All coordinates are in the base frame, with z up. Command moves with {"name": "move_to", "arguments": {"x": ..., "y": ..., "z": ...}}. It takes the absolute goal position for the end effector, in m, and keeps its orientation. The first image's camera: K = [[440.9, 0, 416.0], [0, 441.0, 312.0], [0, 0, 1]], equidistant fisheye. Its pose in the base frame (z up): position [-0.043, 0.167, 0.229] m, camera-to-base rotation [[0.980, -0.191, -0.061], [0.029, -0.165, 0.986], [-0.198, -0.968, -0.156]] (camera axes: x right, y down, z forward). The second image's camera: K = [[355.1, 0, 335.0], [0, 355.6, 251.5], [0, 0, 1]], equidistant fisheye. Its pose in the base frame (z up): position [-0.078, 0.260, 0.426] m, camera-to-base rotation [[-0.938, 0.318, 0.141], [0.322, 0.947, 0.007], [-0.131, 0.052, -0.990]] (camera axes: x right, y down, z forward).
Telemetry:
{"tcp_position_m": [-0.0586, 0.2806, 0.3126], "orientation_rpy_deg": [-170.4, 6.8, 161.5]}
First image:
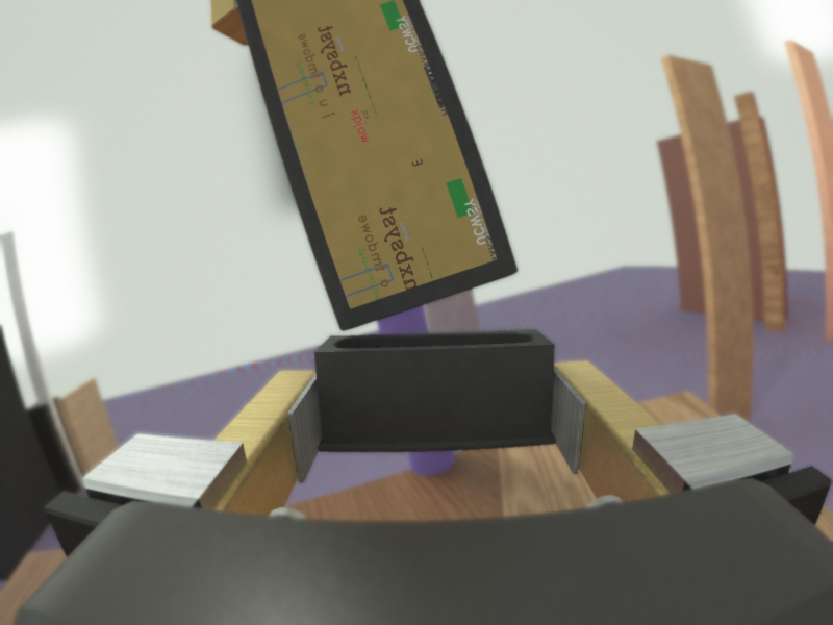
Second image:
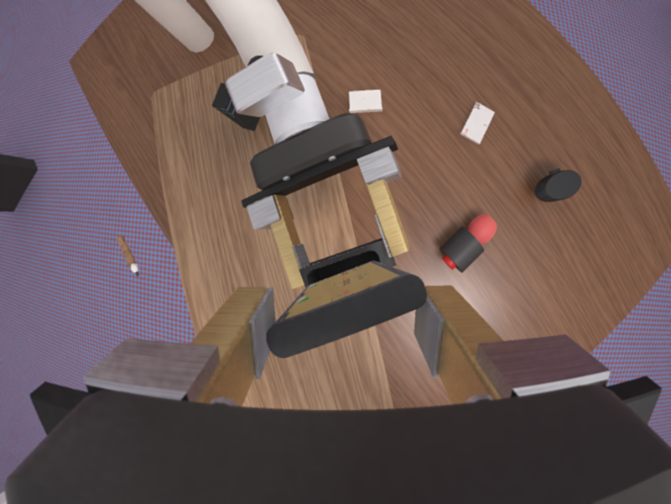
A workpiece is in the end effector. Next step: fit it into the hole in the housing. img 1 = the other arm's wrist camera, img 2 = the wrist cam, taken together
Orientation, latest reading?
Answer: [-170.4, 6.8, 161.5]
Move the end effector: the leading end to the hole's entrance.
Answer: {"name": "move_to", "arguments": {"x": -0.0591, "y": 0.2743, "z": 0.3035}}
